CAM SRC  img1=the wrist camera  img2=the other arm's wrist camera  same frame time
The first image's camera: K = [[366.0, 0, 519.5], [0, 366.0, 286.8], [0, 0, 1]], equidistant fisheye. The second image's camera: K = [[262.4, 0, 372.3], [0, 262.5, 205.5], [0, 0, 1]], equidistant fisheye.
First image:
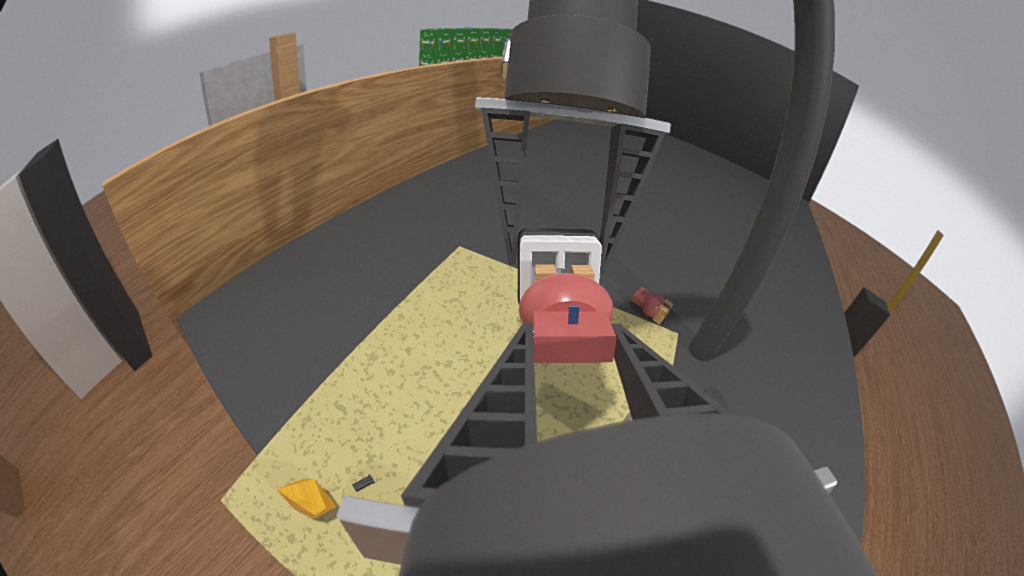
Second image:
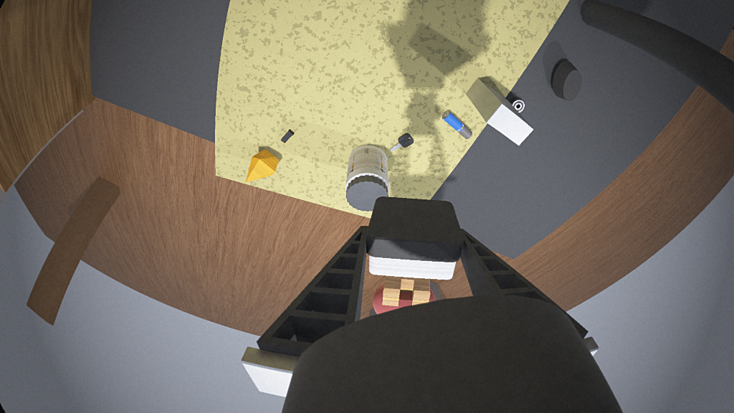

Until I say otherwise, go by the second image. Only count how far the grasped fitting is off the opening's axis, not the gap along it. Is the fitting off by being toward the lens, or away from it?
Toward the lens, 1.2 mm.
